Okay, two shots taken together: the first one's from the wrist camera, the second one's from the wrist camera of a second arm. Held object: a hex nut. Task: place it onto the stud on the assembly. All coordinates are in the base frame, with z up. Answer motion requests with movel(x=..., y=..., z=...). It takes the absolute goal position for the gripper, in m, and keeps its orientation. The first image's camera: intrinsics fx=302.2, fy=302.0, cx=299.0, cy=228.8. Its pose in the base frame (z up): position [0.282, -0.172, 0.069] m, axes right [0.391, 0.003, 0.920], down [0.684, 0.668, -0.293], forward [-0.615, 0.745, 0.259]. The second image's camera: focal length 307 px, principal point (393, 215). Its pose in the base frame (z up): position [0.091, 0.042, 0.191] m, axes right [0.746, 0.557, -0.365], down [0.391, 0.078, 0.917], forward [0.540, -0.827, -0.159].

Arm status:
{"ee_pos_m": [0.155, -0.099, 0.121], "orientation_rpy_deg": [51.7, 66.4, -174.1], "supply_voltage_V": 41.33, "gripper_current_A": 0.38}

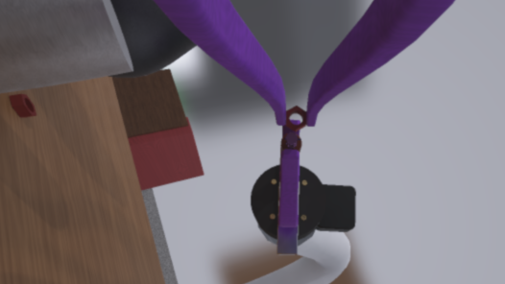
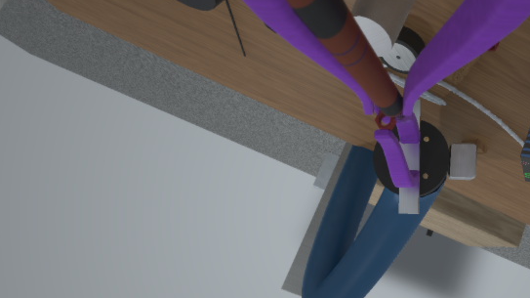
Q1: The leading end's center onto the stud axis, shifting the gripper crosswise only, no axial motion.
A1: movel(x=0.159, y=-0.093, z=0.117)
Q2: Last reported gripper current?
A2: 0.38 A
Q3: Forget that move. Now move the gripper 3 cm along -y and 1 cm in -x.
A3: movel(x=0.145, y=-0.129, z=0.121)
